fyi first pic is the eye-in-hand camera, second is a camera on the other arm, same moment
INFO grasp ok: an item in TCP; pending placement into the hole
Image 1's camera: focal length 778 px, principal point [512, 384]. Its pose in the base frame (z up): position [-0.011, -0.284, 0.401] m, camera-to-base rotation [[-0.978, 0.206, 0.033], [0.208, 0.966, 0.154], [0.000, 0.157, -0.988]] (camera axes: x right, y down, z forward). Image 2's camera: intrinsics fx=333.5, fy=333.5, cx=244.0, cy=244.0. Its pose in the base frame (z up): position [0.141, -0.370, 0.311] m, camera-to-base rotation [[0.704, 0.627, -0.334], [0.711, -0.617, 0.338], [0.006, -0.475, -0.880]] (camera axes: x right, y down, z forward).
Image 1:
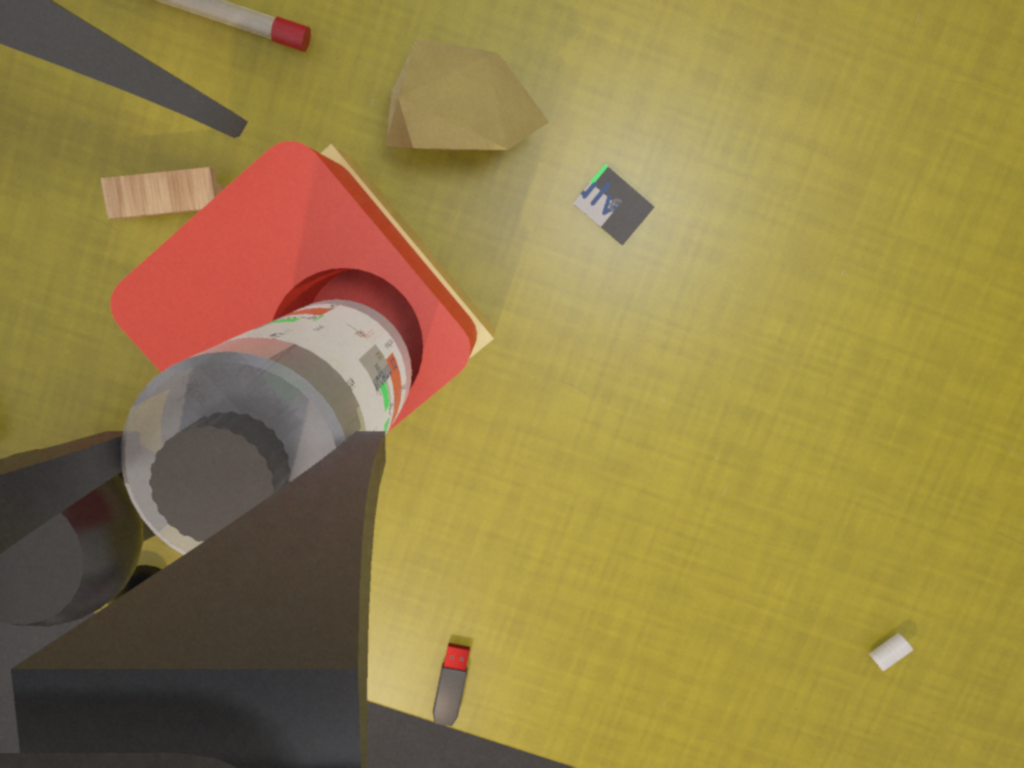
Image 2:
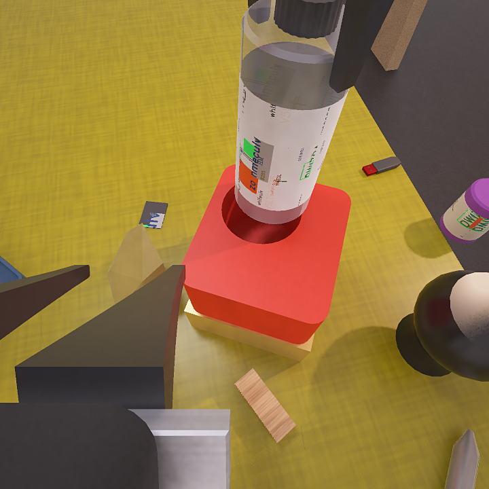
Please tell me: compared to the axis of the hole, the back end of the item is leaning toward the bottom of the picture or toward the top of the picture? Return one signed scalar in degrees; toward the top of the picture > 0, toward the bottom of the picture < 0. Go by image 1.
-3
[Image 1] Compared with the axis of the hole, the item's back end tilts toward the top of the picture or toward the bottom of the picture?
Down
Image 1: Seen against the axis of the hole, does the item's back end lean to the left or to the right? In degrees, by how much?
0°
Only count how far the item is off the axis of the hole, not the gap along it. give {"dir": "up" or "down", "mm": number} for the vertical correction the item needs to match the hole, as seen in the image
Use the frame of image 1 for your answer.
{"dir": "up", "mm": 7.6}
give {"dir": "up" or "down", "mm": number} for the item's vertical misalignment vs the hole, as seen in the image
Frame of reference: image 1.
{"dir": "down", "mm": 7.6}
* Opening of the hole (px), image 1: [346, 345]
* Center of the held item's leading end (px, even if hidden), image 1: [341, 369]
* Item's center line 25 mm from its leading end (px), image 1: [324, 384]
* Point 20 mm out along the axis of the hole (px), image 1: [334, 351]
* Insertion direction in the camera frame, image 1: [0.00, -0.16, 0.99]
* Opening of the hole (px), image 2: [261, 208]
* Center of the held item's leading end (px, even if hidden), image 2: [271, 194]
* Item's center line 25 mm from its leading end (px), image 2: [276, 169]
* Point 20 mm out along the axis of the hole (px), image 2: [263, 191]
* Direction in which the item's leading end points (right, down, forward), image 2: [-0.05, 0.50, 0.86]
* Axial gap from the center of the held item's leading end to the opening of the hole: 10.7 mm
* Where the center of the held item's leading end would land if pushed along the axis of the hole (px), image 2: [270, 203]
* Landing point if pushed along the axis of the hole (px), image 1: [347, 365]
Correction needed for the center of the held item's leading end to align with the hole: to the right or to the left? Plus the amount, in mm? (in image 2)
5.7 mm left
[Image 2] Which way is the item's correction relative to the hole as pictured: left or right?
Left
